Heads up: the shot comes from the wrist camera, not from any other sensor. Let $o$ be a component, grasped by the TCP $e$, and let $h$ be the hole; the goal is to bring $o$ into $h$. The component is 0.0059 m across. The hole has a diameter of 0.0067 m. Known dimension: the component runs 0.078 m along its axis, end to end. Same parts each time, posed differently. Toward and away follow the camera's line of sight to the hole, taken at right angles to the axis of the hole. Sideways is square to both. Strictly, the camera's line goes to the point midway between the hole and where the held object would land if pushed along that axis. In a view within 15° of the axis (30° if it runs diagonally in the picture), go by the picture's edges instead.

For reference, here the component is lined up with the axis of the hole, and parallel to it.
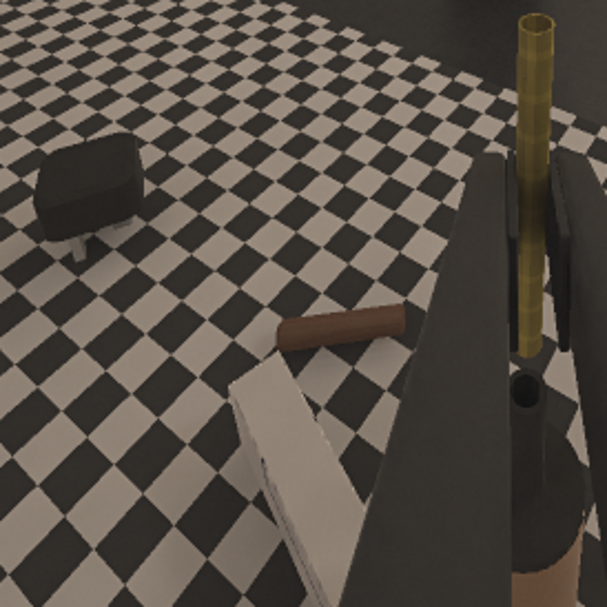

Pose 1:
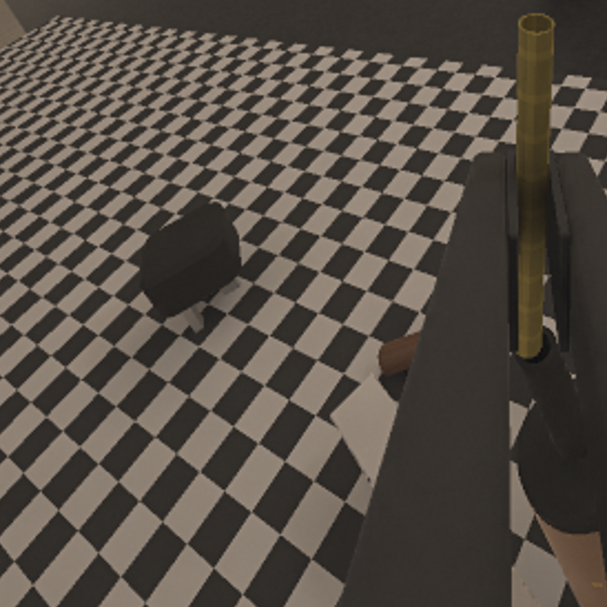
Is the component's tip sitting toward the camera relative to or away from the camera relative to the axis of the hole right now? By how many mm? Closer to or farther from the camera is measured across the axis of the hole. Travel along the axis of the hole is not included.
toward, 1.0 mm
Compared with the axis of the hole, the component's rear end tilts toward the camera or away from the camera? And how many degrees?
toward, 8°
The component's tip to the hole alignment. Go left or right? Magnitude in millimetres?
right, 1.2 mm
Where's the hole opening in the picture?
(535, 347)

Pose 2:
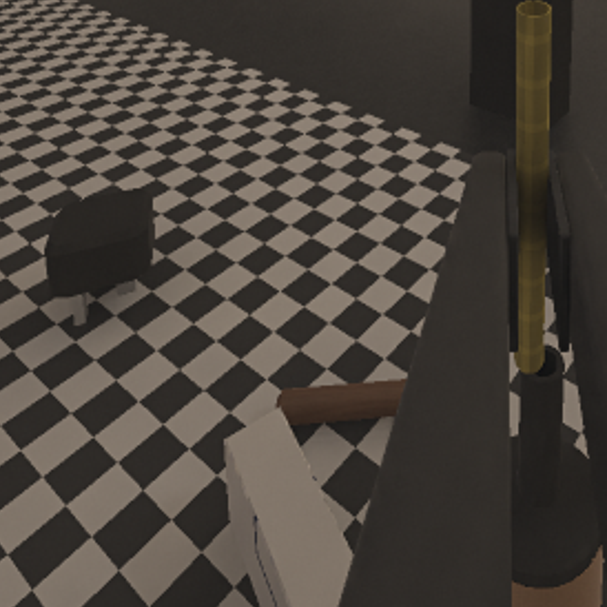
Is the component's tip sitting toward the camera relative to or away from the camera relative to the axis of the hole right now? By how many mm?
toward, 5.2 mm
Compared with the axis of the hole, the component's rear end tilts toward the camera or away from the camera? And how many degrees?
toward, 7°
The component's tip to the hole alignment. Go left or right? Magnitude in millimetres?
right, 2.8 mm
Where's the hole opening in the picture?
(542, 362)

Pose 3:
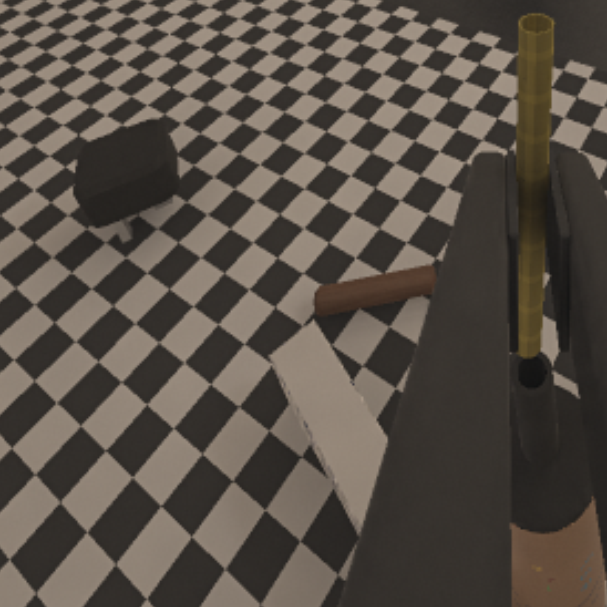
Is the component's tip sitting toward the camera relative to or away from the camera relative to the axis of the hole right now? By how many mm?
toward, 2.3 mm
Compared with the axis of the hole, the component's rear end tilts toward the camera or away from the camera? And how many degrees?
away, 5°
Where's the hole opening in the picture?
(531, 371)

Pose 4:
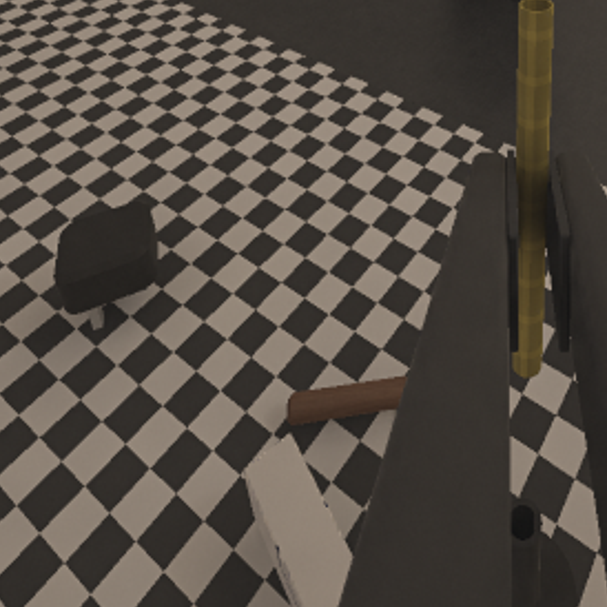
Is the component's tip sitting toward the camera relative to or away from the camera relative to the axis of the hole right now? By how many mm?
toward, 1.4 mm
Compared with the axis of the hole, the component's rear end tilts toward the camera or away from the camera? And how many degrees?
away, 8°
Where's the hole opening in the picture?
(522, 522)

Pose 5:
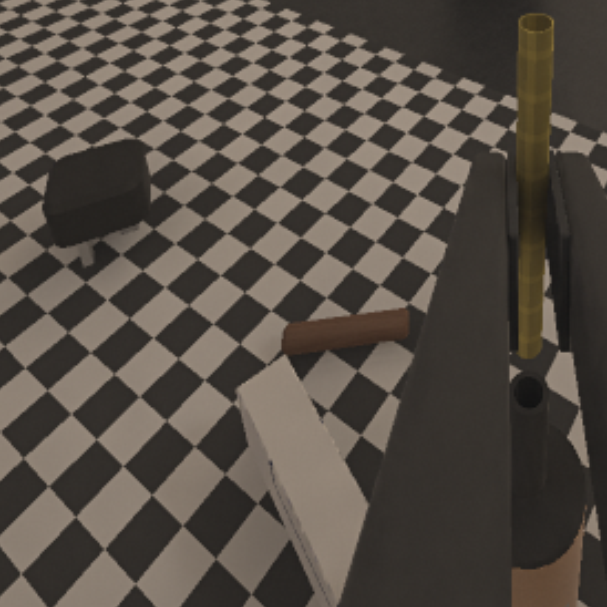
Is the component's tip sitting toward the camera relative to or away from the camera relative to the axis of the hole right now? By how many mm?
toward, 3.5 mm
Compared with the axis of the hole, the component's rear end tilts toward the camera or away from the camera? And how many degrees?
0°
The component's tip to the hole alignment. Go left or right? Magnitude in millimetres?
right, 0.6 mm
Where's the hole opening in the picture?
(528, 392)

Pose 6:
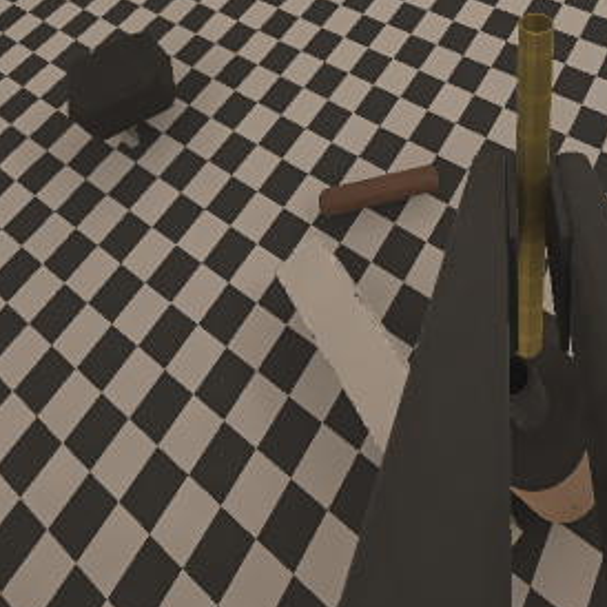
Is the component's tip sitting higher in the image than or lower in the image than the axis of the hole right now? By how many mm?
higher, 4.4 mm
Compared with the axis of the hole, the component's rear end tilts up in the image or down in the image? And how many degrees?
up, 20°
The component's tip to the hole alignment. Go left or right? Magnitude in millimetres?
left, 3.7 mm
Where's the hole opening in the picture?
(512, 374)

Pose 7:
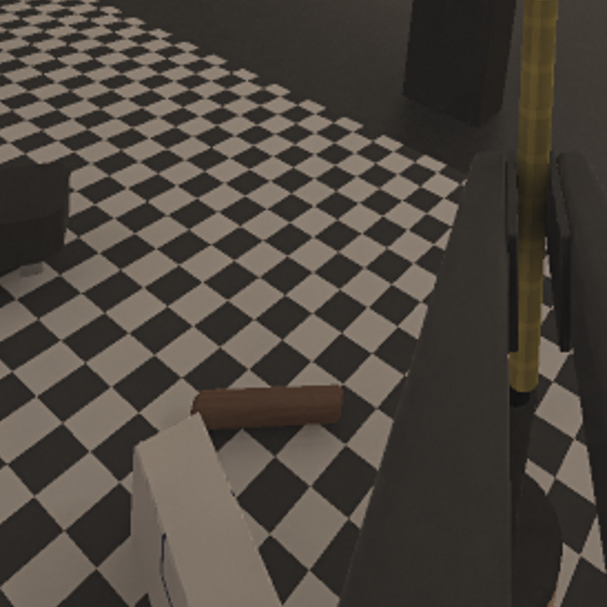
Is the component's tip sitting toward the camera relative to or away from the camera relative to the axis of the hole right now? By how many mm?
away, 0.5 mm
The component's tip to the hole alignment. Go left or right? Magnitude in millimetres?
left, 1.4 mm
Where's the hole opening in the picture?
(513, 390)
